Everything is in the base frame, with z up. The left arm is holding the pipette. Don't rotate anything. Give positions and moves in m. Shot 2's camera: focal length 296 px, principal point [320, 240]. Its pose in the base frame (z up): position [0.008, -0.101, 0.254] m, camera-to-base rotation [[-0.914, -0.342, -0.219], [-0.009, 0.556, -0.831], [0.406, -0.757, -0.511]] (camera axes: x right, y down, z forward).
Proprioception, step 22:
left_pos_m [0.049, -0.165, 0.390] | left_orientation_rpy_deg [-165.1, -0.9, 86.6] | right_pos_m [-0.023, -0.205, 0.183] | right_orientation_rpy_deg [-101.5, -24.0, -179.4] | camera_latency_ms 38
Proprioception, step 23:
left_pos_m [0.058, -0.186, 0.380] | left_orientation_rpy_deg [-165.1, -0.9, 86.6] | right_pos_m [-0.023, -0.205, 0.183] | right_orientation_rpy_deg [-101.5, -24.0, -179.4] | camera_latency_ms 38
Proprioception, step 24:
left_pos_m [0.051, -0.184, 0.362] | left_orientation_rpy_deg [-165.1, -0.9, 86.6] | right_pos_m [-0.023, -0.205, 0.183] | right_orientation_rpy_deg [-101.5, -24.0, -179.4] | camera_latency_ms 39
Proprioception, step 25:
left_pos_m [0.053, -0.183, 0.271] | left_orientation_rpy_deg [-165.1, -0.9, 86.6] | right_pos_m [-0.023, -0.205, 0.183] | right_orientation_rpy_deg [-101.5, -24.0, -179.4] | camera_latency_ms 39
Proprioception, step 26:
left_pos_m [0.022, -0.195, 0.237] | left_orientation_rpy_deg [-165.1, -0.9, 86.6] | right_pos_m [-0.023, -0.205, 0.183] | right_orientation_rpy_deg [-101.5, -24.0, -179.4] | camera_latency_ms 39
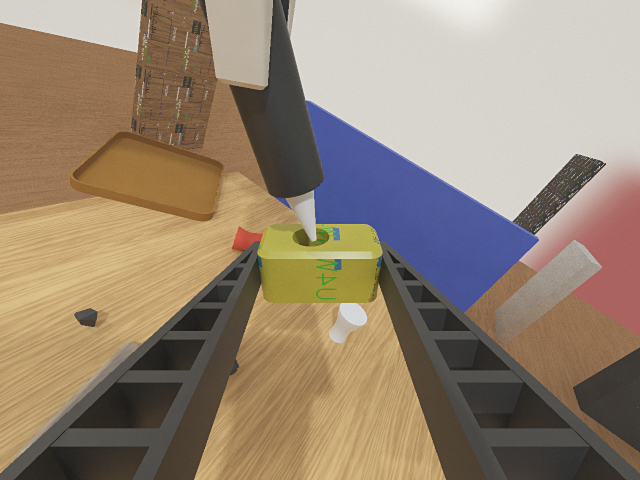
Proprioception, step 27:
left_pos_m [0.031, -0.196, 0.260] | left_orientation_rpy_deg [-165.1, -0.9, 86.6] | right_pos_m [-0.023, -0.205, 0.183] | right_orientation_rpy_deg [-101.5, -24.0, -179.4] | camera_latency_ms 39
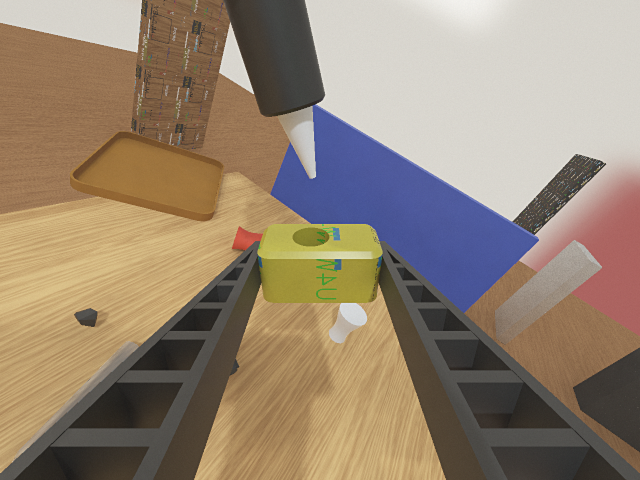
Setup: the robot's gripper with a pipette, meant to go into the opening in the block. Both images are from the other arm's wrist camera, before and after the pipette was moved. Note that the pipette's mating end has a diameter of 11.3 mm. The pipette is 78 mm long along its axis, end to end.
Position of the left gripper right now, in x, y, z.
[0.031, -0.196, 0.260]
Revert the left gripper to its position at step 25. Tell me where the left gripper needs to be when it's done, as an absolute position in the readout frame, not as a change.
[0.053, -0.183, 0.271]
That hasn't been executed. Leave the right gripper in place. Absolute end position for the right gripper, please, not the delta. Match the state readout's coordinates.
[-0.023, -0.205, 0.183]
